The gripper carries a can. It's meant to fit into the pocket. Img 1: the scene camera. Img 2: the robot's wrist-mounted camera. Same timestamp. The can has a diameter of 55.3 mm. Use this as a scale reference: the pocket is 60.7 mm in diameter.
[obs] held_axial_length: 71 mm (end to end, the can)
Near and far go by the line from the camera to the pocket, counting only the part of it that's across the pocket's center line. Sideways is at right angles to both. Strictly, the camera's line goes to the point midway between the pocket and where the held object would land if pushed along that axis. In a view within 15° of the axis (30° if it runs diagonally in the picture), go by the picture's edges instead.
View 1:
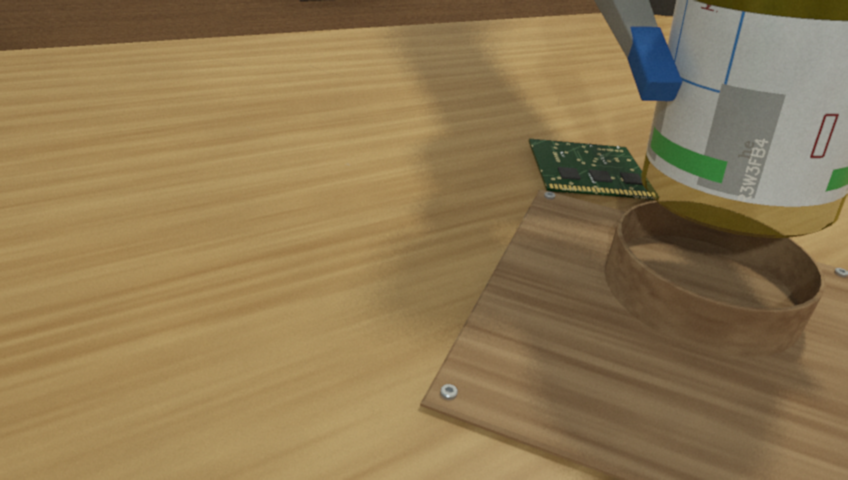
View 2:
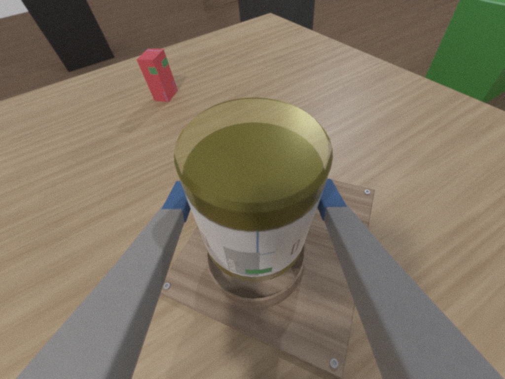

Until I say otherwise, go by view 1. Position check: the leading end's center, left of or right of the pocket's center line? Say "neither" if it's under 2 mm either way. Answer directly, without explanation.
neither
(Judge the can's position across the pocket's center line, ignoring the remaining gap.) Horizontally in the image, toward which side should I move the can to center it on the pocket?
The right.
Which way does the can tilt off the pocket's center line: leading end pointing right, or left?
right
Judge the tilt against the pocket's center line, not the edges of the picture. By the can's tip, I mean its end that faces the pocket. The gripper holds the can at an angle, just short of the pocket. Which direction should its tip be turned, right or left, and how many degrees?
Left, 5 degrees
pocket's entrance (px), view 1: (717, 248)
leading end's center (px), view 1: (734, 195)
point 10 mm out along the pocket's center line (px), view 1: (728, 221)
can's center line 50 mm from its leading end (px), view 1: (783, 25)
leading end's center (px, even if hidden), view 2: (254, 233)
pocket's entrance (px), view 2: (255, 247)
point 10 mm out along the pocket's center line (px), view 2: (253, 240)
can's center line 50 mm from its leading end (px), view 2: (253, 178)
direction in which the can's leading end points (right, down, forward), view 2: [0.01, 0.59, 0.80]
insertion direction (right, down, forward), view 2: [0.09, 0.62, 0.78]
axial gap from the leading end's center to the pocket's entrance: 18.7 mm
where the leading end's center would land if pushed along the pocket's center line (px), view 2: (256, 248)
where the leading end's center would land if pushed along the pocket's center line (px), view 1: (713, 247)
